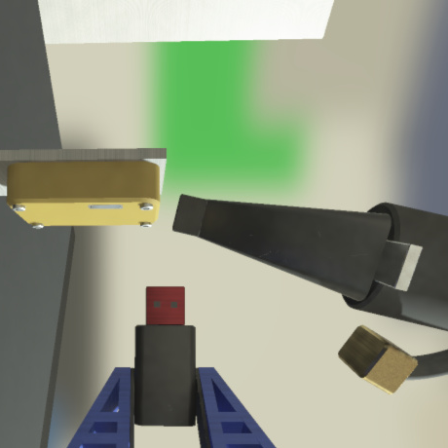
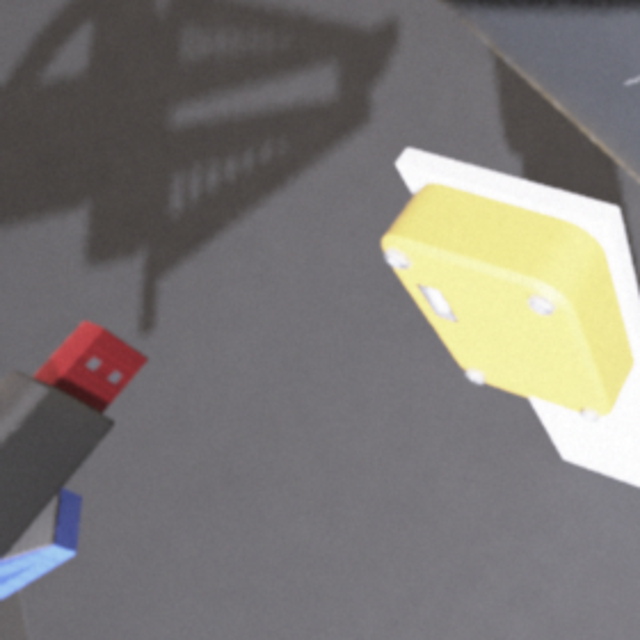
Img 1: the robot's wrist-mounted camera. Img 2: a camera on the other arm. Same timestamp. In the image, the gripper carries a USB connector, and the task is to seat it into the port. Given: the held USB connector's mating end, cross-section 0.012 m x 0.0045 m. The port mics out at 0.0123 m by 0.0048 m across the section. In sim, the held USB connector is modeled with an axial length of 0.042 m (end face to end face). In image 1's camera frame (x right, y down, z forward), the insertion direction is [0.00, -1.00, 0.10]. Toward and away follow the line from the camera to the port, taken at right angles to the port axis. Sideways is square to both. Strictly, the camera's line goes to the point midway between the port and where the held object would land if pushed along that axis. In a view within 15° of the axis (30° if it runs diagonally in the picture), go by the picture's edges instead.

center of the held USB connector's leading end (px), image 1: (165, 286)
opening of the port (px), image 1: (105, 206)
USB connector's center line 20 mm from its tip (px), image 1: (164, 351)
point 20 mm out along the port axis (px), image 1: (105, 255)
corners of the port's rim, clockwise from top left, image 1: (89, 205), (120, 205), (121, 208), (91, 208)
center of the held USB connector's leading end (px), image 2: (118, 340)
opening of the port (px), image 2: (438, 303)
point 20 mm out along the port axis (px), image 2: (386, 381)
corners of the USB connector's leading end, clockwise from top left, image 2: (84, 319), (104, 327), (150, 359), (131, 351)
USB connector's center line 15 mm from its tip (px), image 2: (54, 412)
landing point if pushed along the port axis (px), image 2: (245, 195)
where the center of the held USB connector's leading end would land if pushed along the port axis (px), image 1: (164, 176)
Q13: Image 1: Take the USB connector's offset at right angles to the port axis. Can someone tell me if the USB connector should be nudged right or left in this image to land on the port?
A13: It should be nudged left.
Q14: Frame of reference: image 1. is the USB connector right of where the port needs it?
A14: yes
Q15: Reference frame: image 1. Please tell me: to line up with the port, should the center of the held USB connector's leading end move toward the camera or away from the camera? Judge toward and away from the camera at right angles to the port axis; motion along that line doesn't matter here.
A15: away
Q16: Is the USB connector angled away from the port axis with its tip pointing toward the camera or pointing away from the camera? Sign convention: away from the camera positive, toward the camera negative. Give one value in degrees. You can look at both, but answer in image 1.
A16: 1
